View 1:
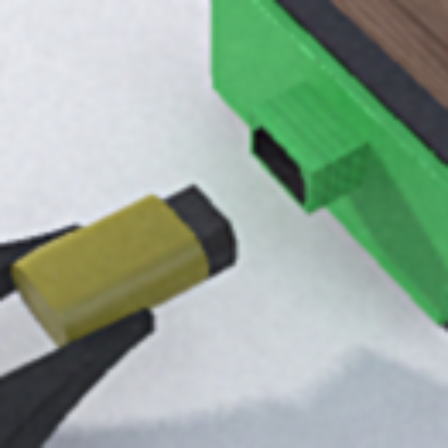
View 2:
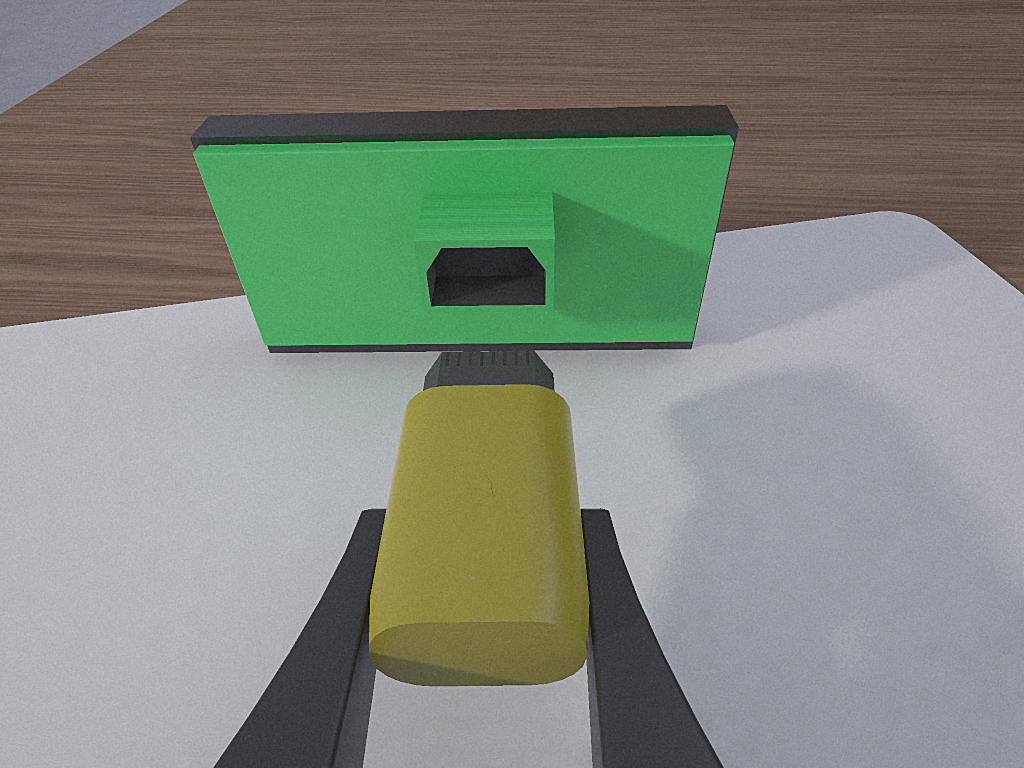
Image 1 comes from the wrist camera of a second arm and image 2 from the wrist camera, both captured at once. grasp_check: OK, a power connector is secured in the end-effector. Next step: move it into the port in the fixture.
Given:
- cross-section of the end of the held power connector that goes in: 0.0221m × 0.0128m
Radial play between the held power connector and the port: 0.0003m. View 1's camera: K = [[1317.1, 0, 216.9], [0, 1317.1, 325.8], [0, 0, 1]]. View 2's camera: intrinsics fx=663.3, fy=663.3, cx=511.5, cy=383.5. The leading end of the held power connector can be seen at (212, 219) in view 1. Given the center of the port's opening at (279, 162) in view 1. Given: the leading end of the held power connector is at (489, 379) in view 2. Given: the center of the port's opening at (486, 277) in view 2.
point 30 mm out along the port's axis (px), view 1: (179, 215)
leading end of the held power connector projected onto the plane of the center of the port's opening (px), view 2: (494, 305)
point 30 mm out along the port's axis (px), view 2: (477, 387)
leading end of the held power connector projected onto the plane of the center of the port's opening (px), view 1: (280, 182)
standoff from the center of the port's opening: 21.2 mm
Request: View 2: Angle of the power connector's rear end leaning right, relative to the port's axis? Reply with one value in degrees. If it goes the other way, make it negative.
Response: +1
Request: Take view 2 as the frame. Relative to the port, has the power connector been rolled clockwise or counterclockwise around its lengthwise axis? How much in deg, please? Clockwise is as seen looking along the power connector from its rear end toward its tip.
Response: 0°
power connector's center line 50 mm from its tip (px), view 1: (39, 308)
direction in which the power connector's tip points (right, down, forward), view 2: [0.00, -0.65, 0.76]
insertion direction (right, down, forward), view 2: [0.02, -0.69, 0.72]
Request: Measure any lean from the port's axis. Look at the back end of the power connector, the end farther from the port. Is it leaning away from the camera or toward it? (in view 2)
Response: Toward it
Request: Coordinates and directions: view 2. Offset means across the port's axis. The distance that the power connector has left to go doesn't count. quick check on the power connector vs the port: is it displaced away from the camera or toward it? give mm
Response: away from the camera, 6.5 mm
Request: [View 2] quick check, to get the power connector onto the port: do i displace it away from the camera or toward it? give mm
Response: toward the camera, 6.5 mm
